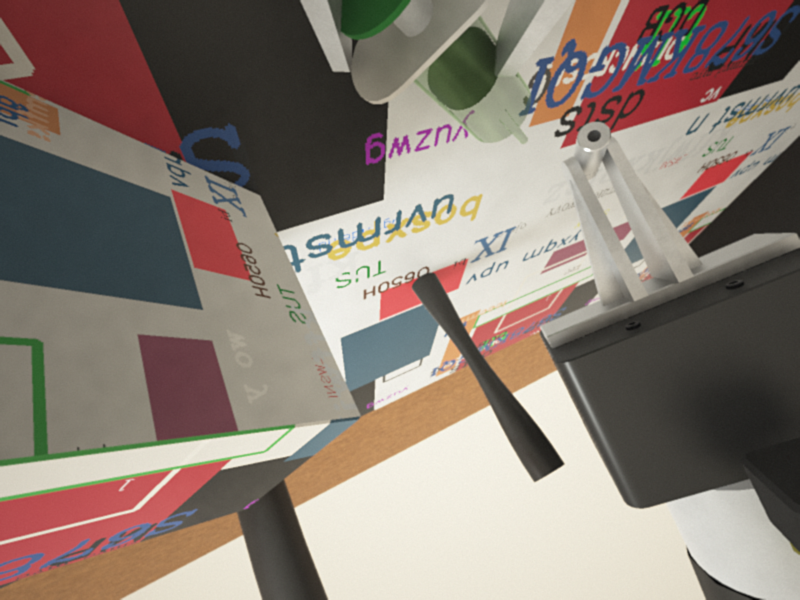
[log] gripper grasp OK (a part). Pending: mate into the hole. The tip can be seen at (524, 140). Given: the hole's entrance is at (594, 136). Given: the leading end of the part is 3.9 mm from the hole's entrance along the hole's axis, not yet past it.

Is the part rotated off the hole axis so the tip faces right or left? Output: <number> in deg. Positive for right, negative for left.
18

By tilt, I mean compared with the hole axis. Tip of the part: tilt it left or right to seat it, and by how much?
Left by 18°
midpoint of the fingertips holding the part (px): (423, 60)
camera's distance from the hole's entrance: 16.9 cm
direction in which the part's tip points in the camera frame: [0.60, 0.08, 0.79]
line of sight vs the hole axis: 27 degrees
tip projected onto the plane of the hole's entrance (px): (524, 145)
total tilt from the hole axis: 18 degrees
